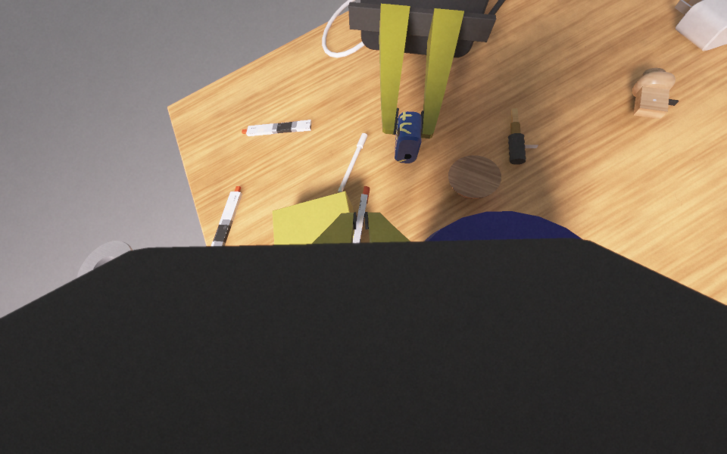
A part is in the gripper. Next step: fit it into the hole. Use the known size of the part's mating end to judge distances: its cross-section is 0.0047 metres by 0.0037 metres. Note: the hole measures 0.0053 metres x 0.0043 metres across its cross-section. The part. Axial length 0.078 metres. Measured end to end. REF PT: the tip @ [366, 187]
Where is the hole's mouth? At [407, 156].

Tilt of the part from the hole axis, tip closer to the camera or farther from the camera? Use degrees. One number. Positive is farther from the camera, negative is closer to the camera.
-5
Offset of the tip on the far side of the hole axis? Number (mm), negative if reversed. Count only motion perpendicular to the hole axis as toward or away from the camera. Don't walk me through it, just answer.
0
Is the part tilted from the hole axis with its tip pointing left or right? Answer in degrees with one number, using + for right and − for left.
5
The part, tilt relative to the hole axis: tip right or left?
Right
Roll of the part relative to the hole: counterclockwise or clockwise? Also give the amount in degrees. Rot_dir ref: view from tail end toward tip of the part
Can't tell exactly from this view: somewhere between 32° clockwise and 18° counterclockwise. I'd look again from closer, or from another side.
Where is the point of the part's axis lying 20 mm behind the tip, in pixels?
[360, 218]
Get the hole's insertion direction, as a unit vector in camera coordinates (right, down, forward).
[0.08, -0.92, 0.38]
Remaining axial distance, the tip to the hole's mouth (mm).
23 mm
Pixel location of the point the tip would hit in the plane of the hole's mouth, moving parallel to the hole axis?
[369, 155]
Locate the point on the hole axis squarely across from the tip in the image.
[406, 189]
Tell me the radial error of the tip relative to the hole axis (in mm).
24
